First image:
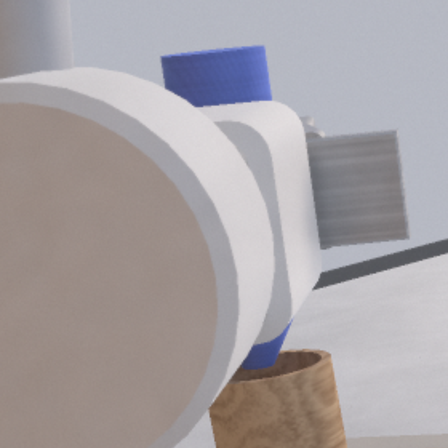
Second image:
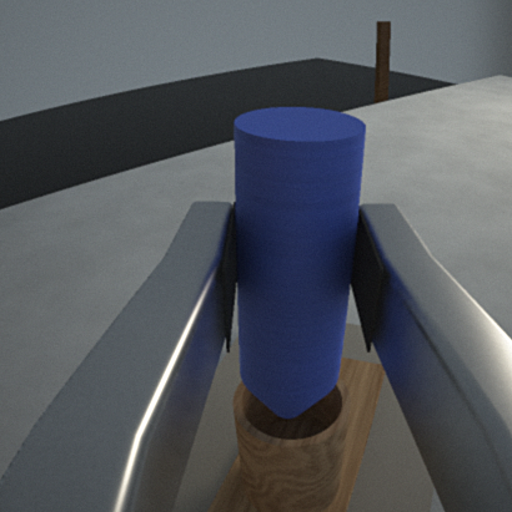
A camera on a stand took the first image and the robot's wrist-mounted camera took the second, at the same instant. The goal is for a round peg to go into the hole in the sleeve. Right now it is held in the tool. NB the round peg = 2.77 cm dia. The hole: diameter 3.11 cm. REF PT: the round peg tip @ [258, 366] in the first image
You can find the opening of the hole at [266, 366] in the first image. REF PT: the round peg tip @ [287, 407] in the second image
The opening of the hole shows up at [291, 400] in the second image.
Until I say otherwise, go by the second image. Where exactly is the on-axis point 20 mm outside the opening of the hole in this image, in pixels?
[292, 354]
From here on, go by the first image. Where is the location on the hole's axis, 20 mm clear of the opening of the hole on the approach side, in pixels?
[253, 296]
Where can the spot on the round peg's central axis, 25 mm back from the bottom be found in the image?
[245, 277]
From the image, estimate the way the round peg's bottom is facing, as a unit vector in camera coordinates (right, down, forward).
[0.10, 0.96, 0.26]
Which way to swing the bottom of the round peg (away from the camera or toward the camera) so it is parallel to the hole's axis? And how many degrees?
1 degree away
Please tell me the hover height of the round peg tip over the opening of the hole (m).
0.0012
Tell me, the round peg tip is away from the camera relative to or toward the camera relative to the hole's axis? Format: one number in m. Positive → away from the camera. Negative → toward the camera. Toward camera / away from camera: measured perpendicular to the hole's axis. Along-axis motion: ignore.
-0.0038
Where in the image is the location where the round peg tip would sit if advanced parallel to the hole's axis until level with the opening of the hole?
[259, 370]
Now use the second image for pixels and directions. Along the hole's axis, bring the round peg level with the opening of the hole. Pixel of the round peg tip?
[287, 410]
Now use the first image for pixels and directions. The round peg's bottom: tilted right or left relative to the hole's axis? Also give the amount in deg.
2 degrees left
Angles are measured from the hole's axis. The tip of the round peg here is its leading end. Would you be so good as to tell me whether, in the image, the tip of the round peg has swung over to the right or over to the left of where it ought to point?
It has swung 2° over to the left.
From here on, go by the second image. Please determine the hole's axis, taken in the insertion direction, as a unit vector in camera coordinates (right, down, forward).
[0.02, 0.91, 0.42]
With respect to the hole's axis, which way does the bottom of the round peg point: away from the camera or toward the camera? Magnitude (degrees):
1 degree toward
